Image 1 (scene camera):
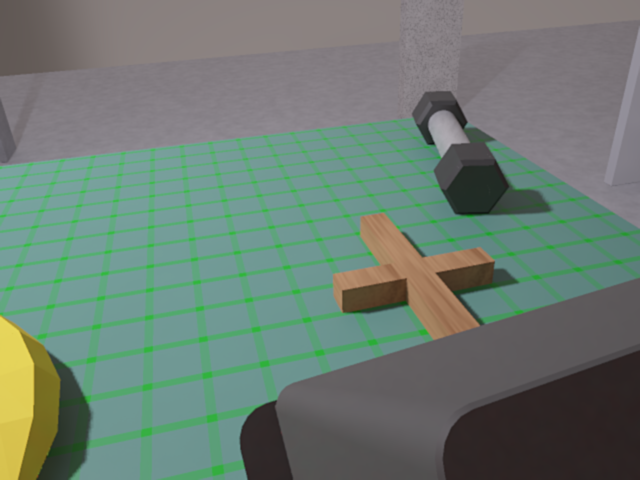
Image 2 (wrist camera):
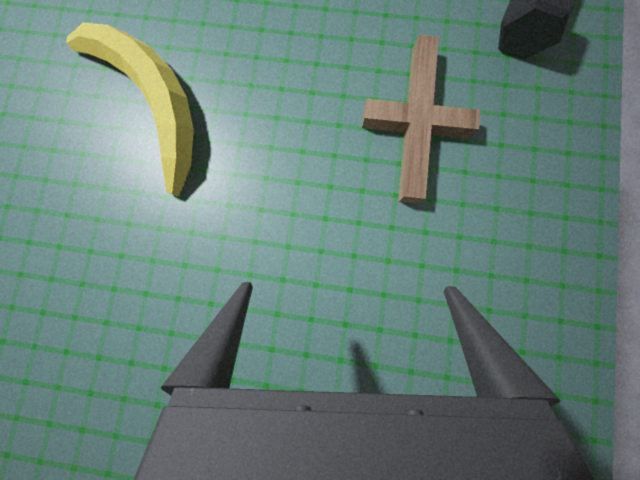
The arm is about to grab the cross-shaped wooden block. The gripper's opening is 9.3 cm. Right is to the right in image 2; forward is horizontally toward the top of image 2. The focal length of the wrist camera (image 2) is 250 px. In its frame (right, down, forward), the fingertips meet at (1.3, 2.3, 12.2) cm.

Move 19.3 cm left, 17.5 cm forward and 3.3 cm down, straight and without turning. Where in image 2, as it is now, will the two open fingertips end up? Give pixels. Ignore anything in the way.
(5, 33) and (132, 32)

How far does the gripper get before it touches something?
All the way

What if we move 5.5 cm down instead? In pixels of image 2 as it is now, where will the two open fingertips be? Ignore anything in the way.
(275, 279) and (407, 282)

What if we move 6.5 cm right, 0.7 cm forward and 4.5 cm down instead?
(369, 270) and (512, 273)
